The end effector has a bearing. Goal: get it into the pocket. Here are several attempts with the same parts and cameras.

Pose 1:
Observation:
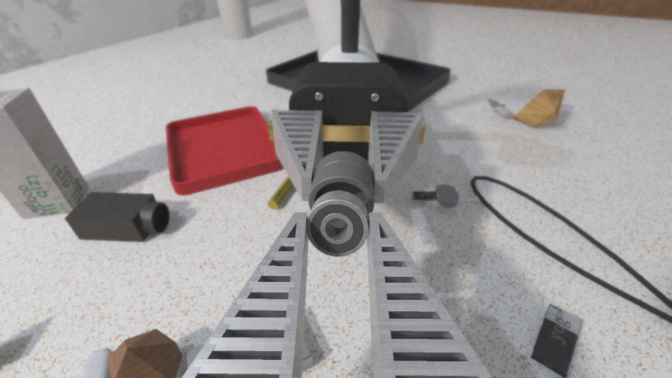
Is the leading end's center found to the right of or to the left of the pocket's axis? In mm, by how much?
left, 0.2 mm
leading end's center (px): (339, 218)
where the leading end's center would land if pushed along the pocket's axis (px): (341, 200)
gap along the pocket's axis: 11.8 mm

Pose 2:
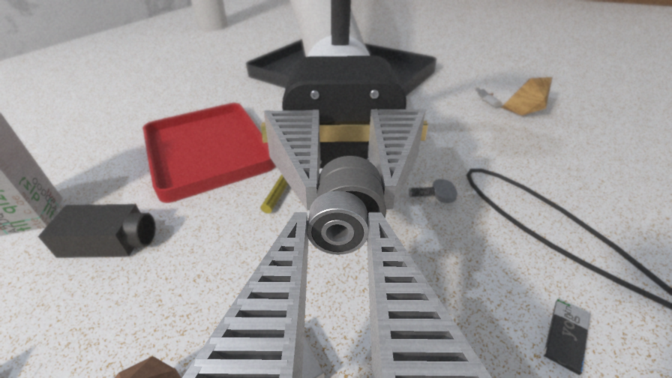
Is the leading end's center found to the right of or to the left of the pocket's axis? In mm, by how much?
left, 5.3 mm
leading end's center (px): (338, 214)
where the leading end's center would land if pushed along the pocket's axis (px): (338, 213)
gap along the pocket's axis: 0.9 mm

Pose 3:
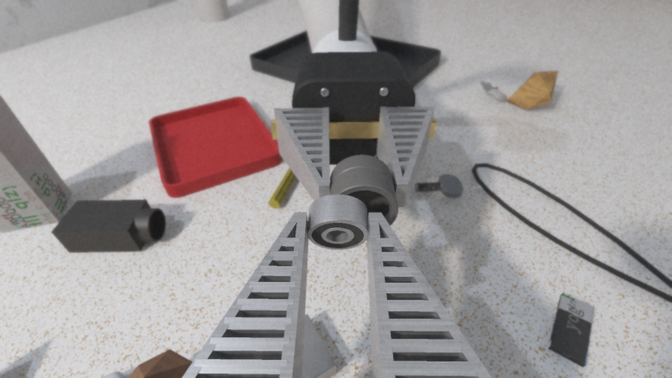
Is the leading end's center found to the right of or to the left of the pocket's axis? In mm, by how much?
left, 10.8 mm
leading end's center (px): (337, 211)
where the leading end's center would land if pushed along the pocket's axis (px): (337, 205)
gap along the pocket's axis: 3.5 mm

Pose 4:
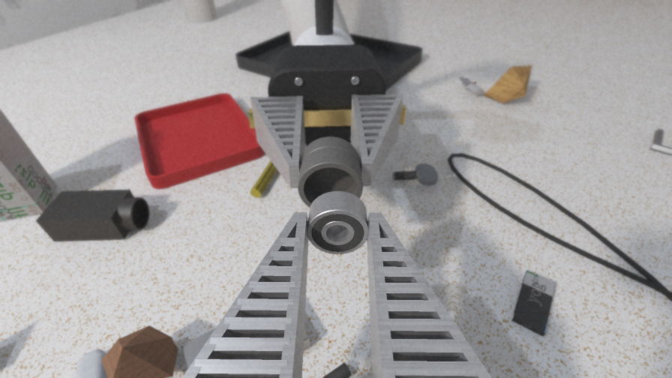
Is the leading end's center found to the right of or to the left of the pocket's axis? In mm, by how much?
right, 3.1 mm
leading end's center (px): (337, 214)
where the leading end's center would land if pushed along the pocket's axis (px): (337, 189)
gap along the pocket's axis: 16.6 mm

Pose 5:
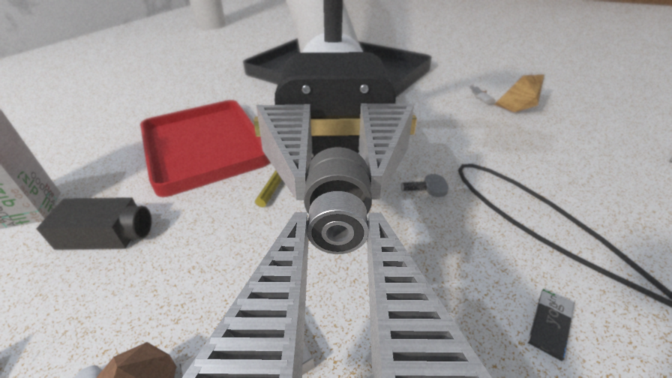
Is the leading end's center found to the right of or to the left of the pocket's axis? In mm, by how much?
0.0 mm
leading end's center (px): (337, 214)
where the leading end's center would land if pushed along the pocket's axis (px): (337, 203)
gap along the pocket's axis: 7.3 mm

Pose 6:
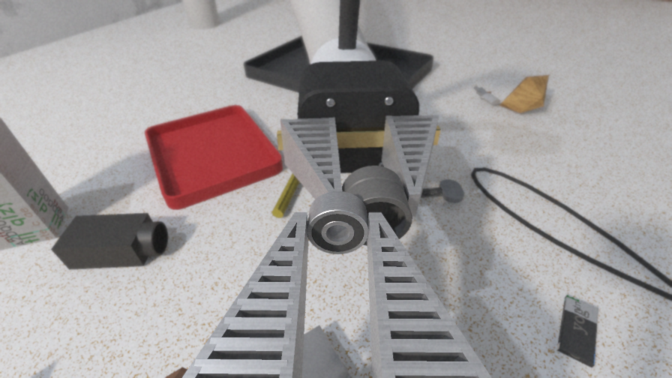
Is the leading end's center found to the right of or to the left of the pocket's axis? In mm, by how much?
left, 16.4 mm
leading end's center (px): (337, 214)
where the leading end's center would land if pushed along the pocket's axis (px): (337, 213)
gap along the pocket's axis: 0.7 mm

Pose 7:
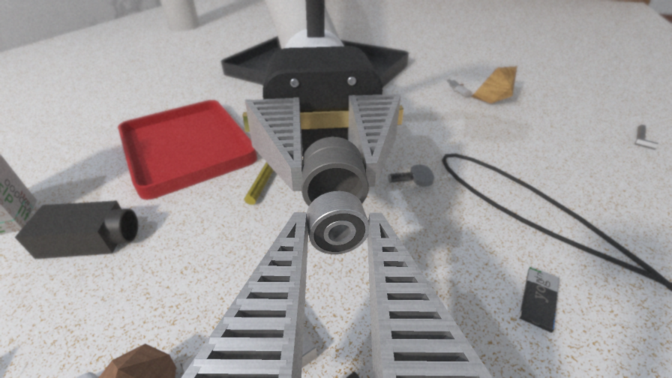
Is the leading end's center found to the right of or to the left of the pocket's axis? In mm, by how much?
left, 1.3 mm
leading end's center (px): (334, 214)
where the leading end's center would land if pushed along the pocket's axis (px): (333, 196)
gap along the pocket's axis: 12.0 mm

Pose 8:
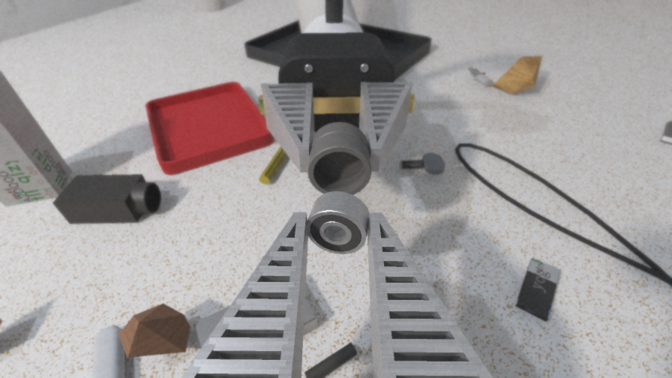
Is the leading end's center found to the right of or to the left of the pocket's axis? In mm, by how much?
right, 0.6 mm
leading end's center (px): (341, 213)
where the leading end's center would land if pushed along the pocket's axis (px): (340, 179)
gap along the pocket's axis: 23.8 mm
